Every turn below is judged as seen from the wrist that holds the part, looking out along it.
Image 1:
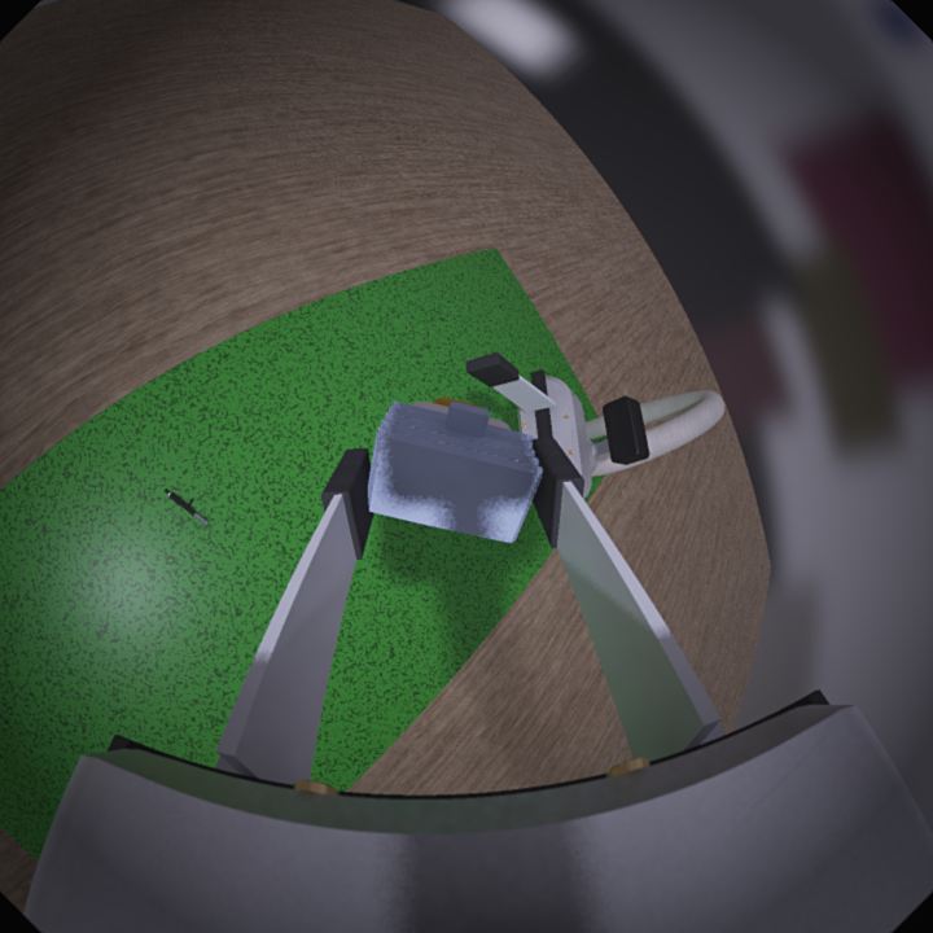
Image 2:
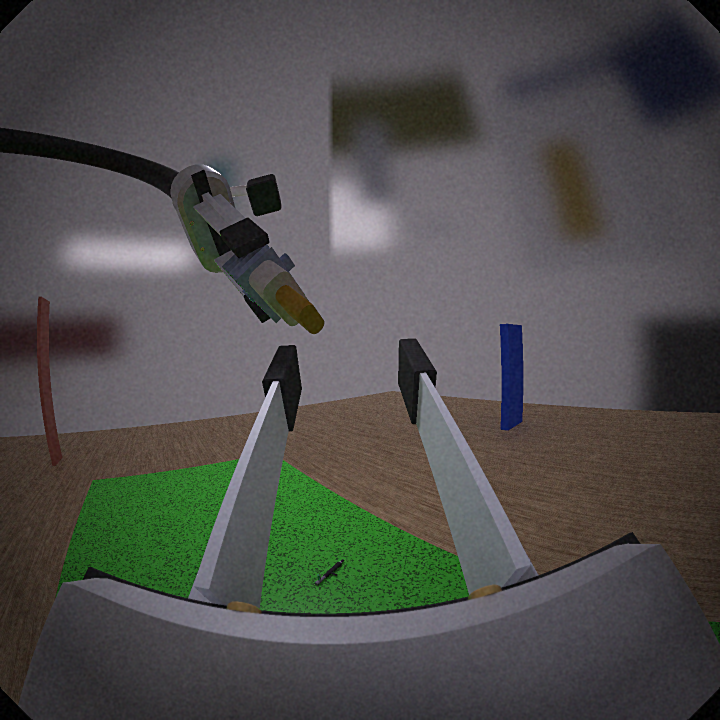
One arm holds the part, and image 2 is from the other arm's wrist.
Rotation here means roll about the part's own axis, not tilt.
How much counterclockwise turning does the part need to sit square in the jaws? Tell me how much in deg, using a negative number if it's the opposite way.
16.5
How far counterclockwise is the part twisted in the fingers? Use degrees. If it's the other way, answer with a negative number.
-16.5
